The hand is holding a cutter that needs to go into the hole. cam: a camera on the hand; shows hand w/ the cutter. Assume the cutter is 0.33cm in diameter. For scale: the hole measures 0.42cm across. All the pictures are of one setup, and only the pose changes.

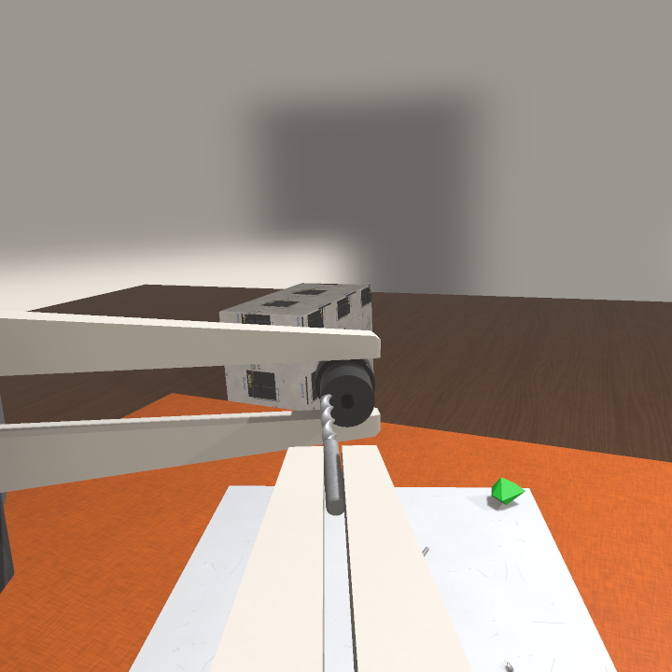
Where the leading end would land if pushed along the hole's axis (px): (325, 390)

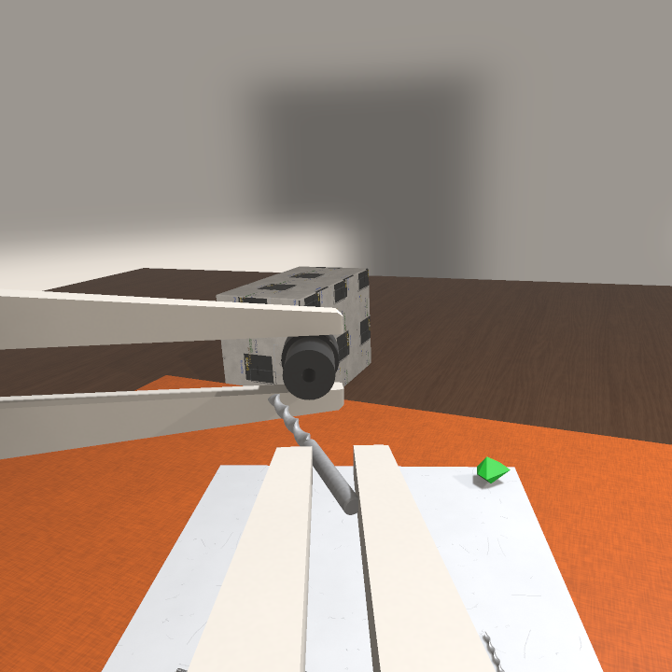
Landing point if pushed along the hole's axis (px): (278, 377)

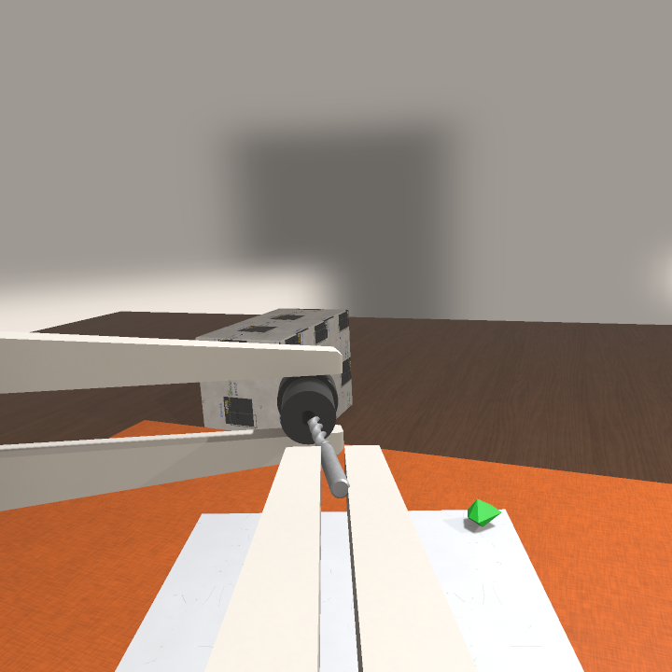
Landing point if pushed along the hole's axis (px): (313, 416)

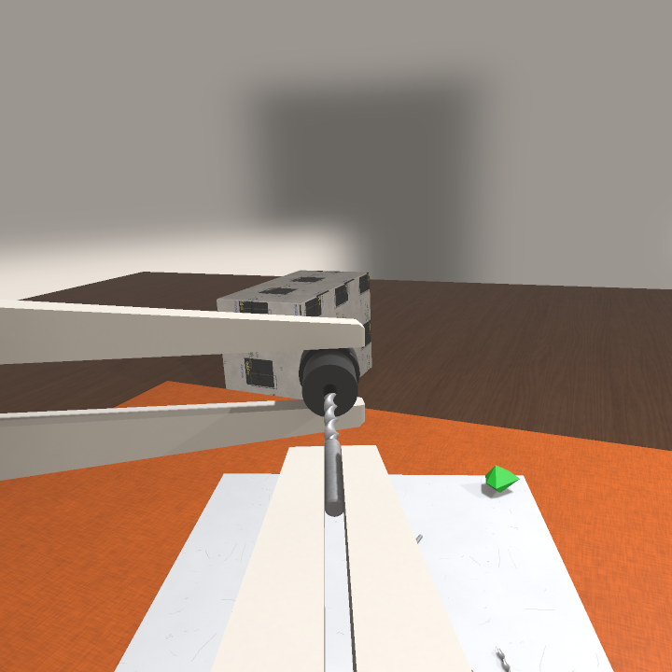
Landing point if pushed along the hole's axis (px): (330, 390)

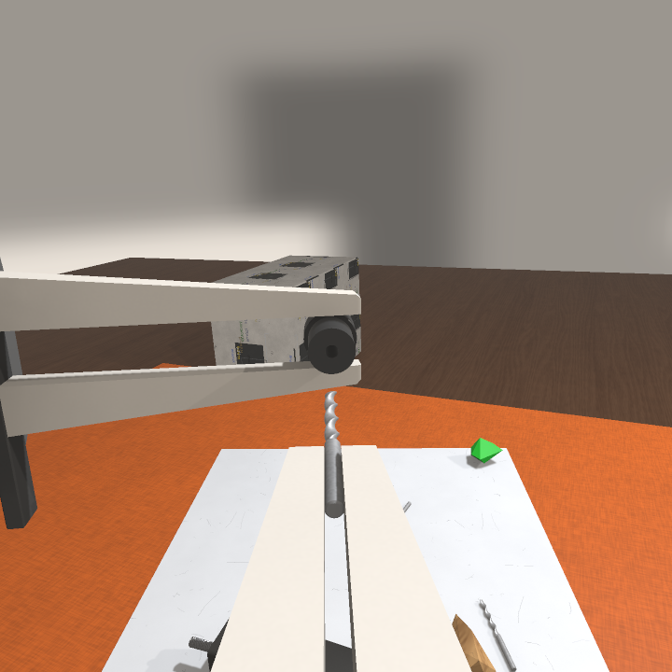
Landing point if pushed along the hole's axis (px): (327, 358)

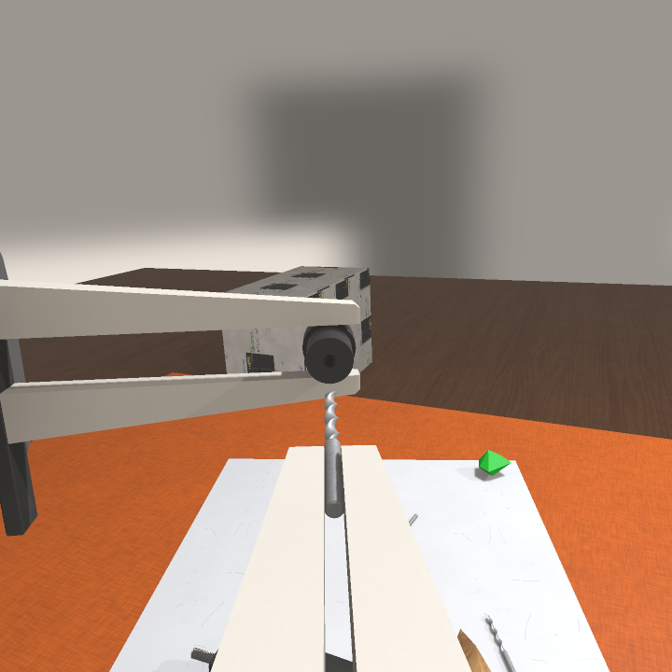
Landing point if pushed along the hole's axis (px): (329, 361)

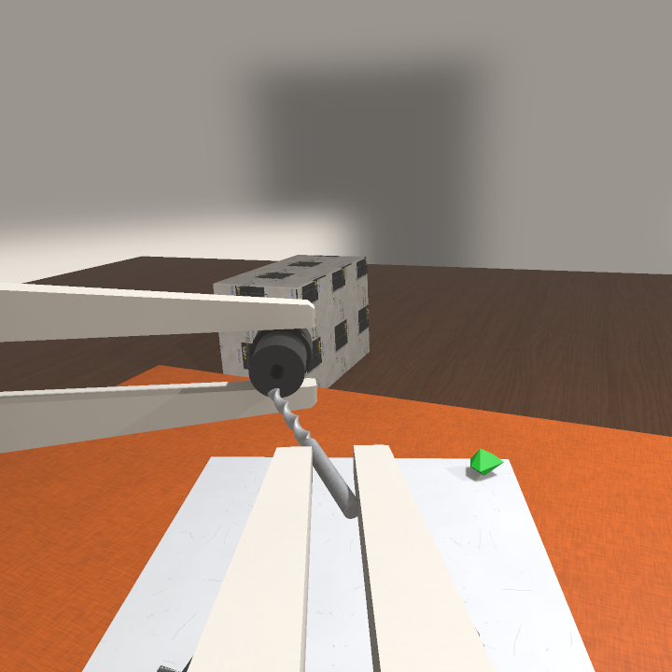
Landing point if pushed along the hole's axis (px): (276, 381)

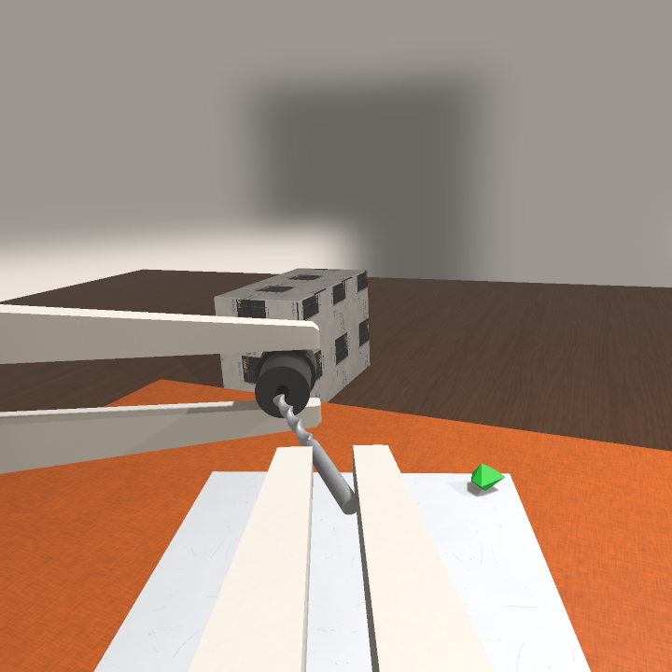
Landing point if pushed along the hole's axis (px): (281, 386)
